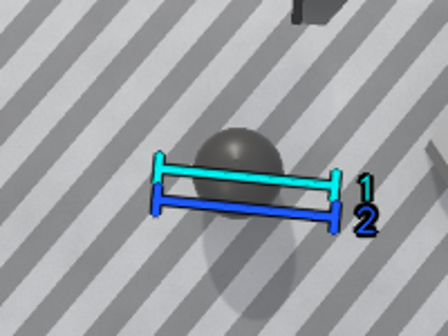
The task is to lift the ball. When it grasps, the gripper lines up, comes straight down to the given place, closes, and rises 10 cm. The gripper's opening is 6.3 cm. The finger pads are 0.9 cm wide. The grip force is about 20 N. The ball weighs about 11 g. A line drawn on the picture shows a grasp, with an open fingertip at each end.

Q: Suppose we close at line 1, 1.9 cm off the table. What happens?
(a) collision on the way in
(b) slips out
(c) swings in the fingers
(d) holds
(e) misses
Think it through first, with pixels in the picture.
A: Open fingertips: (158, 168) and (335, 185)
Way in: clear.
The fingers overlap it by 1.4 cm from their tips.
Width at the pads: 3.1 cm
Once gripped, the pads press on it about 10° from head-on.
Weight: about 11 g
Center of mass: (238, 173), 0.2 cm horizontally from the middle of where it's gripped
The pads can hold that.
Answer: d
